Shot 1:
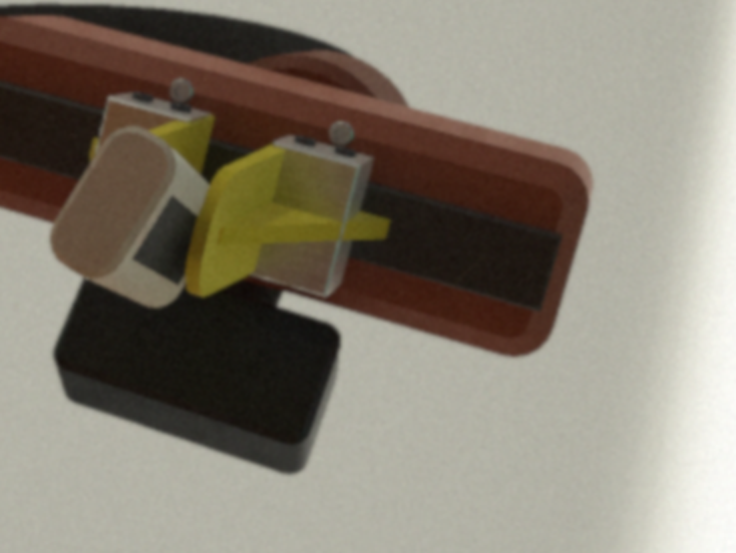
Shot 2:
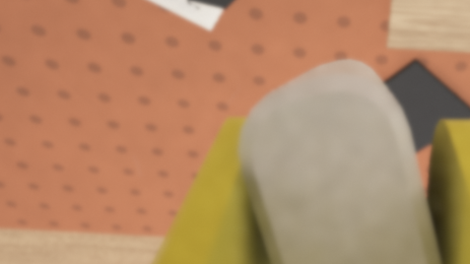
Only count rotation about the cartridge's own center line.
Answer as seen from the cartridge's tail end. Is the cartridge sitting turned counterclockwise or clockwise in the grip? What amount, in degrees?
counterclockwise, 15°
